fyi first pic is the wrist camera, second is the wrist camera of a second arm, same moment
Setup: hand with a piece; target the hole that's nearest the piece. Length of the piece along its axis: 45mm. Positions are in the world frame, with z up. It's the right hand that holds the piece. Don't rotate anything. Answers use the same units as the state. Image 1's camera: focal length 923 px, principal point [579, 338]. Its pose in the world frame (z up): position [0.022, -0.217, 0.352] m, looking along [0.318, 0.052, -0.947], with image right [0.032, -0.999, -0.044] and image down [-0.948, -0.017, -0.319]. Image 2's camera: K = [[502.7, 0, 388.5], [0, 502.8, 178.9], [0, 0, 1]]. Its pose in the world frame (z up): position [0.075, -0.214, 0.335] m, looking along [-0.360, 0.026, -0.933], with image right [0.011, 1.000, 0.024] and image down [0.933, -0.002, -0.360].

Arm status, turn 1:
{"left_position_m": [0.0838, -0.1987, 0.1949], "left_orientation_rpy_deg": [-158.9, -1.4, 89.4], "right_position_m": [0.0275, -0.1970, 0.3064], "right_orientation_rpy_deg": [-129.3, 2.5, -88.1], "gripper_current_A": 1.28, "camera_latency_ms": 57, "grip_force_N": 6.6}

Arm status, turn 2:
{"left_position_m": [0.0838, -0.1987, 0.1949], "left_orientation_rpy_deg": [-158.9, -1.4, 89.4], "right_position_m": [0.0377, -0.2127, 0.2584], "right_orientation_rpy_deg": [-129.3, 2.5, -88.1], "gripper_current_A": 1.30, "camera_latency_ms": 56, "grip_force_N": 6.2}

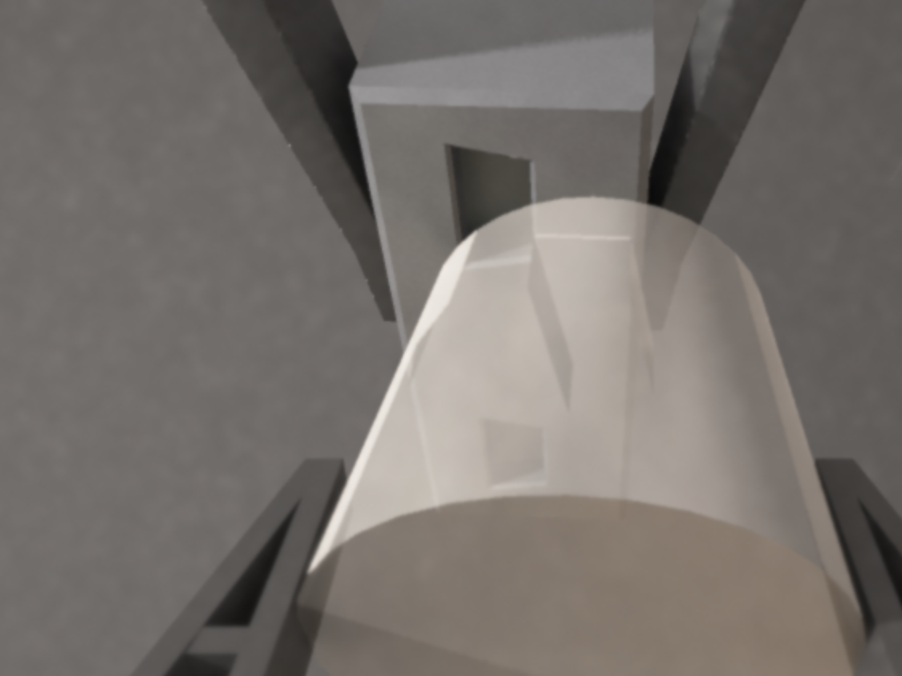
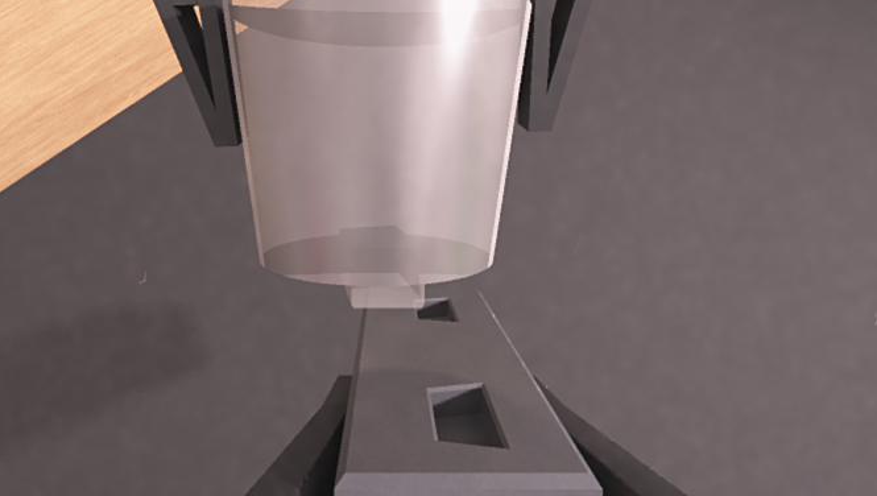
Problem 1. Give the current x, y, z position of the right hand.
[0.0377, -0.2127, 0.2584]
